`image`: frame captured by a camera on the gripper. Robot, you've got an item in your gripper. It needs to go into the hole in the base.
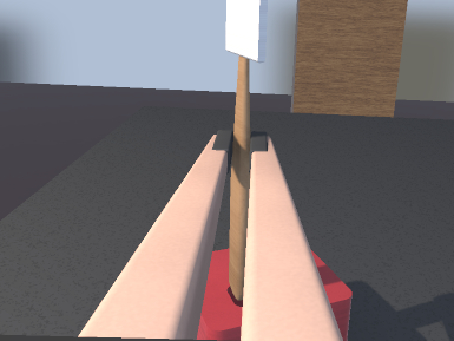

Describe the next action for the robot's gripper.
It's lined up and straight, so push it straight in.
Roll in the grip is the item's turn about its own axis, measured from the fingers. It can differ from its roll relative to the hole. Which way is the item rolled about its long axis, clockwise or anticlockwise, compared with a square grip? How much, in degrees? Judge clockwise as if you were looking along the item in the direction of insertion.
23° anticlockwise
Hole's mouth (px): (240, 295)
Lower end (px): (238, 294)
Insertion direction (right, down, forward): [-0.04, 0.95, 0.30]
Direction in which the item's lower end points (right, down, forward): [-0.04, 0.95, 0.30]
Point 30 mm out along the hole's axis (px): (241, 225)
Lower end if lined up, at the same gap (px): (240, 294)
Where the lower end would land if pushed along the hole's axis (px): (238, 295)
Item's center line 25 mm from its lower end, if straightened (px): (239, 237)
